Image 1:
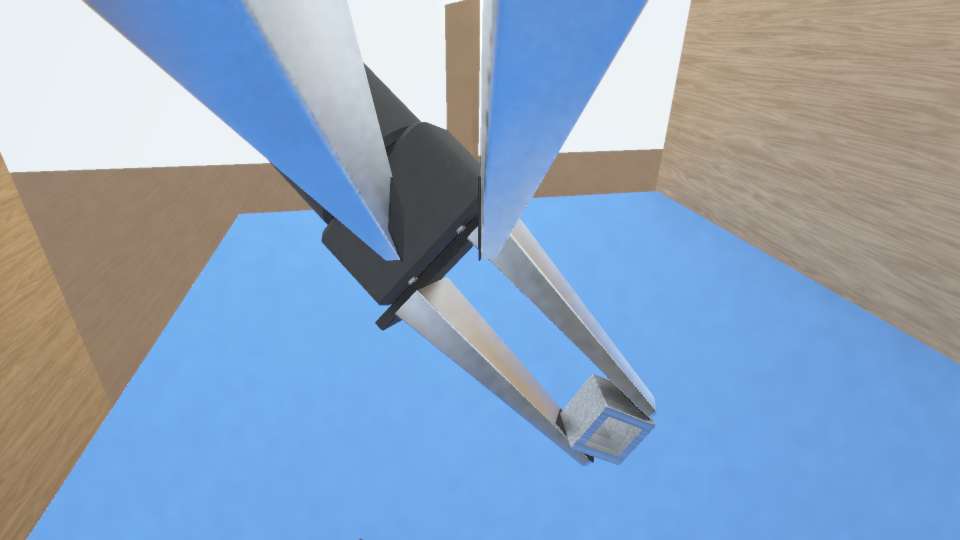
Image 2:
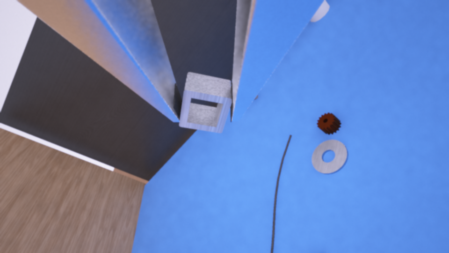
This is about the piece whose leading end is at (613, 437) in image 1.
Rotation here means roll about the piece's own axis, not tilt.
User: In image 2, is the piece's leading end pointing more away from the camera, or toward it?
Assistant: away
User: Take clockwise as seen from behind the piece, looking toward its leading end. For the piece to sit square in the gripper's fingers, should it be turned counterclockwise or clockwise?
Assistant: counterclockwise
